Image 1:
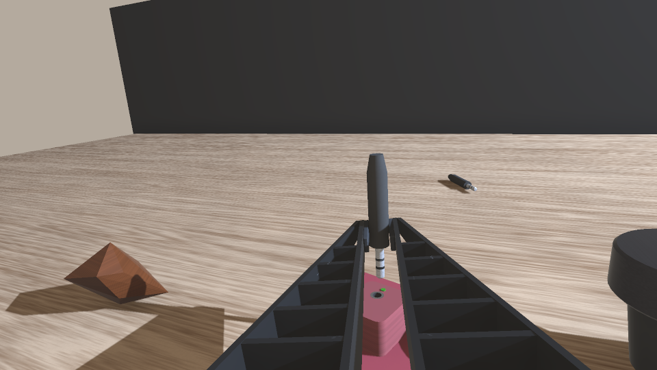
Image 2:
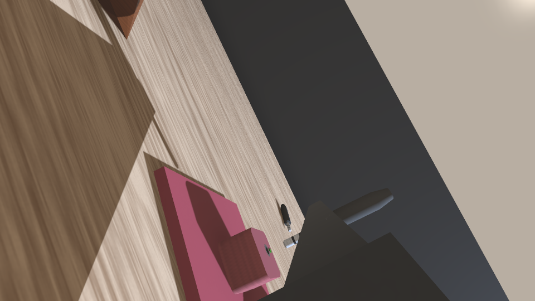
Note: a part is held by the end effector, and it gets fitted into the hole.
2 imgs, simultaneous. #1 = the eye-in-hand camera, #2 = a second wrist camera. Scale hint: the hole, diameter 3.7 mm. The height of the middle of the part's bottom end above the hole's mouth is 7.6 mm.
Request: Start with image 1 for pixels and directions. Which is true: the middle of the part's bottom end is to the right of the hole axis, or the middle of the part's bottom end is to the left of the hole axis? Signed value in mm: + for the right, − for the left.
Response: 1.5

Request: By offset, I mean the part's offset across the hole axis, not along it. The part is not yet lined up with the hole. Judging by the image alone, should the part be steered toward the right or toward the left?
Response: Toward the left

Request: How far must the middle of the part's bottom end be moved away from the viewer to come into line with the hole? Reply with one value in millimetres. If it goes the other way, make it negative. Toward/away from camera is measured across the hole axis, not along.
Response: -1.1
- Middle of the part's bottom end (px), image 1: [380, 277]
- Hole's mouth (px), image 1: [377, 295]
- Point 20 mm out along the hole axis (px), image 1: [375, 250]
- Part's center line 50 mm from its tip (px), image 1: [376, 155]
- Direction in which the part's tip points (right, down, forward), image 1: [0.06, 0.97, 0.23]
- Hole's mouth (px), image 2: [267, 250]
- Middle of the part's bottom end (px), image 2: [284, 244]
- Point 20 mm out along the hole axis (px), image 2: [309, 231]
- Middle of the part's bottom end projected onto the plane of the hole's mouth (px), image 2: [268, 251]
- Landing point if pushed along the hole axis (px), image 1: [380, 293]
